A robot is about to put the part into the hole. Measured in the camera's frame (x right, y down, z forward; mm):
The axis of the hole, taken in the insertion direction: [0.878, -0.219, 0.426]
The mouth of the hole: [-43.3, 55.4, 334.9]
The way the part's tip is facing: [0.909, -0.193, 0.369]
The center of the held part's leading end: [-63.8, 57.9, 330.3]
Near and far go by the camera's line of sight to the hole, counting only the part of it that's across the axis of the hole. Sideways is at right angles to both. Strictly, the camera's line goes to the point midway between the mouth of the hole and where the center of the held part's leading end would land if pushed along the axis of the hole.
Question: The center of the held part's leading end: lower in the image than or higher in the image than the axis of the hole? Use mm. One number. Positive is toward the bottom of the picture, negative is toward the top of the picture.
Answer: -3.1

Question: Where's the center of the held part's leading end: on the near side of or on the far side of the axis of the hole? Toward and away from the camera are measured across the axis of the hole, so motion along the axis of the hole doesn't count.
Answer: far side

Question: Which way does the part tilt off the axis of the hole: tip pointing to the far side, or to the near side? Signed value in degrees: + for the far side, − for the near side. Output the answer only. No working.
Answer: -3

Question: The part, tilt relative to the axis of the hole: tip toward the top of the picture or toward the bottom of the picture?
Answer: down
